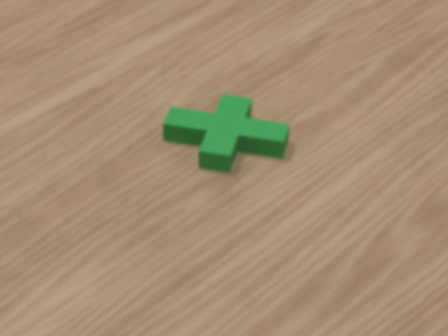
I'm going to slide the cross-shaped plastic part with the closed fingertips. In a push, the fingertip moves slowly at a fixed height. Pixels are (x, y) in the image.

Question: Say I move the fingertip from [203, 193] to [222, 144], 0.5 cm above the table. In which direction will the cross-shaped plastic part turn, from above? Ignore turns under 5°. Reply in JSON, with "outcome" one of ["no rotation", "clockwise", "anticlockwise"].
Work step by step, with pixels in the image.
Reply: In the image, it goes mostly up.
The center of mass is at [226, 132].
The push's line passes through the center of mass.
Pushing up, through the center of mass, slides it with almost no turn.
Answer: {"outcome": "no rotation"}
